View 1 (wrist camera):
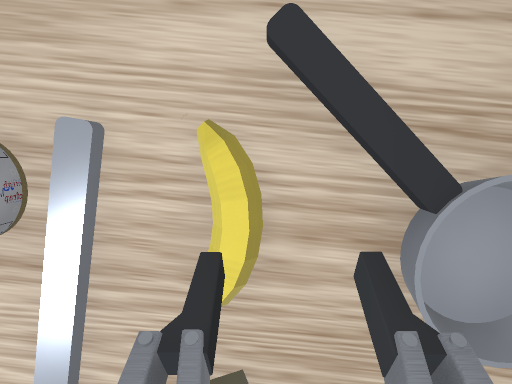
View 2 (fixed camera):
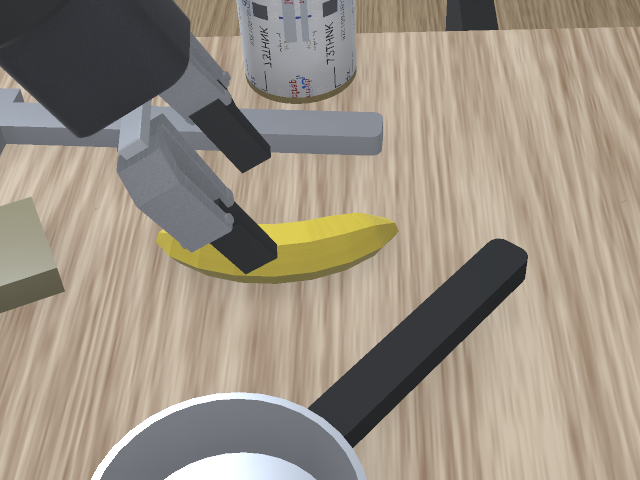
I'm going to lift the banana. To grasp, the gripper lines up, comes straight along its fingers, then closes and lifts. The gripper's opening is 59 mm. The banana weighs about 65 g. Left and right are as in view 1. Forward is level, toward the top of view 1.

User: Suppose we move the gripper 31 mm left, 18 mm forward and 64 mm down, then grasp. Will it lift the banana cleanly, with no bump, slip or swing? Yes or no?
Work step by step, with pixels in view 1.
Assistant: Open fingertips: [189, 201] and [280, 200]
Their height above the table: 10 mm
Way in: clear.
The fingers overlap it by 25 mm from their tips.
Width at the pads: 33 mm
Once gripped, the pads press on it about 10° from head-on.
Weight: about 65 g
Center of mass: [228, 223]
The pads can hold that.
Answer: Yes

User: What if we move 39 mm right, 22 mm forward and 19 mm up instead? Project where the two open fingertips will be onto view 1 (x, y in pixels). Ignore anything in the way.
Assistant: [319, 229] and [481, 228]

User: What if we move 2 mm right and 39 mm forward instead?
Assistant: [227, 177] and [365, 175]

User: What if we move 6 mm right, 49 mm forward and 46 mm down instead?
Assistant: [243, 154] and [346, 152]
